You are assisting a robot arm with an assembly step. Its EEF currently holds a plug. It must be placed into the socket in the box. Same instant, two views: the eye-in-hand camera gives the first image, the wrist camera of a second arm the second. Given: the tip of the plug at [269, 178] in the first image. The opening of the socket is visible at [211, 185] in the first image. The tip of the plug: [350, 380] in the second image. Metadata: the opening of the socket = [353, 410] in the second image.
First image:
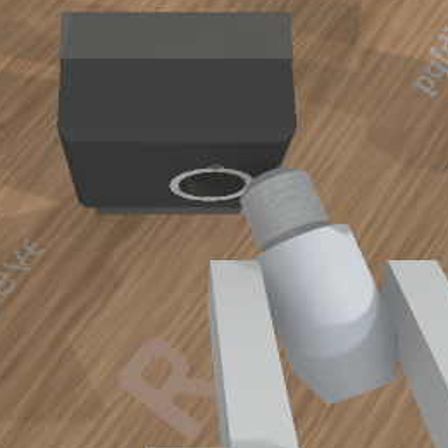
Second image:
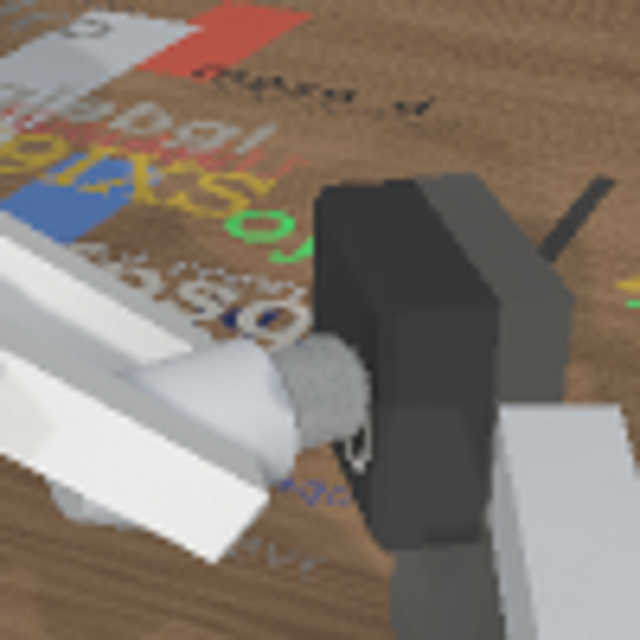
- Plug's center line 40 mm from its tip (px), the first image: [358, 385]
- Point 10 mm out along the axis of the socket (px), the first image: [213, 231]
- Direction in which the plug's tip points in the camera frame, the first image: [-0.33, -0.90, 0.29]
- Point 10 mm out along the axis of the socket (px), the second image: [282, 417]
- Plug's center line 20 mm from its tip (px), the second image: [216, 422]
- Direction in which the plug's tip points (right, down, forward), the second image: [0.85, -0.24, 0.46]
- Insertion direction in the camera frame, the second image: [0.98, -0.08, 0.19]
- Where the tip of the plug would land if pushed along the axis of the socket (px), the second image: [373, 378]
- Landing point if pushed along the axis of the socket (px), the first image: [268, 163]
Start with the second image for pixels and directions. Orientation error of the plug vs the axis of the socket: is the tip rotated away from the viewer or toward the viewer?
Away
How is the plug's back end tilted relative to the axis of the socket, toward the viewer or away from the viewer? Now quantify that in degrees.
Toward, 16°
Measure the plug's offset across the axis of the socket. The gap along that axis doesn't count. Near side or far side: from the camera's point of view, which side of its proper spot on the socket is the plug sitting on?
Near side
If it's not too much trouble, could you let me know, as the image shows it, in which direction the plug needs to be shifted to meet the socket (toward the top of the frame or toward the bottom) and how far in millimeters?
Toward the bottom of the frame, 4.1 mm
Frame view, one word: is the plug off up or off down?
up
